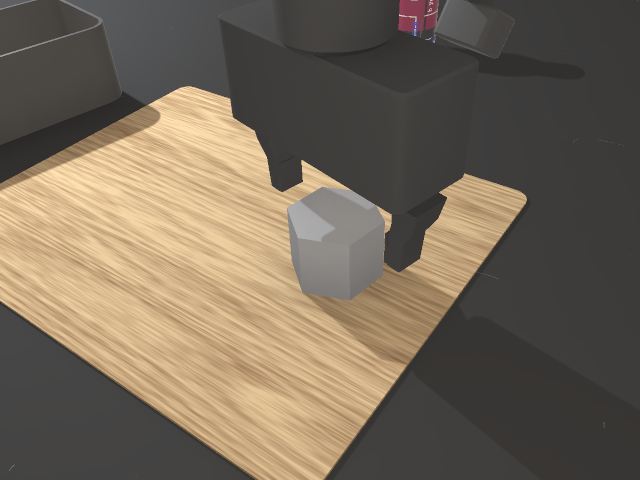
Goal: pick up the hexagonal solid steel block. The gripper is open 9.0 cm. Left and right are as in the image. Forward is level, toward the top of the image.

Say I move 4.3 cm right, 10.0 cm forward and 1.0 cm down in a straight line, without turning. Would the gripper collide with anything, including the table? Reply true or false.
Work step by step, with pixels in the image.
Path of the gripper's tip: (339, 218) to (395, 143)
Height above the table: 3.9 cm to 2.9 cm
Nothing is in the way.
Answer: false
